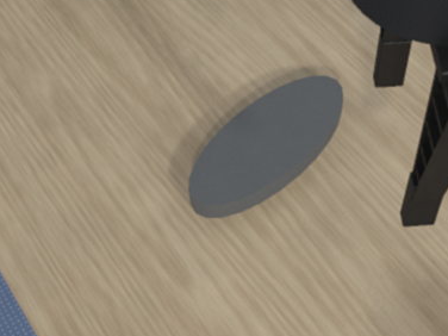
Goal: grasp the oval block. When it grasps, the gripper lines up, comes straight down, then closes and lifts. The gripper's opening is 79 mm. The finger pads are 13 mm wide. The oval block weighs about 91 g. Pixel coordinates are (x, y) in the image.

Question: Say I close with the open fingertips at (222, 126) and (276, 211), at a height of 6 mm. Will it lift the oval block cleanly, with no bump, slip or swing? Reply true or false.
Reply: true
